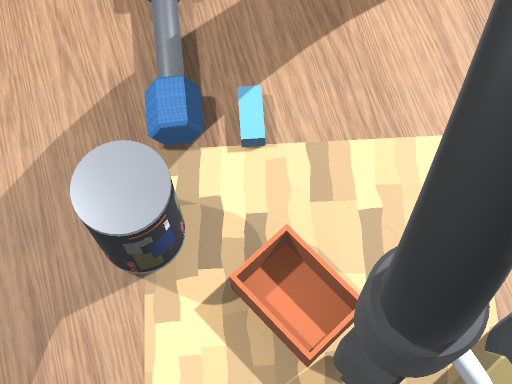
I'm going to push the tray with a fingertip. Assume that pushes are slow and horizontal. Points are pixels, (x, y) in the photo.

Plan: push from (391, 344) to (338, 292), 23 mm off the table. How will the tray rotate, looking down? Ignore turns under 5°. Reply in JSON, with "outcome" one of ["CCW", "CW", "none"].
{"outcome": "CCW"}
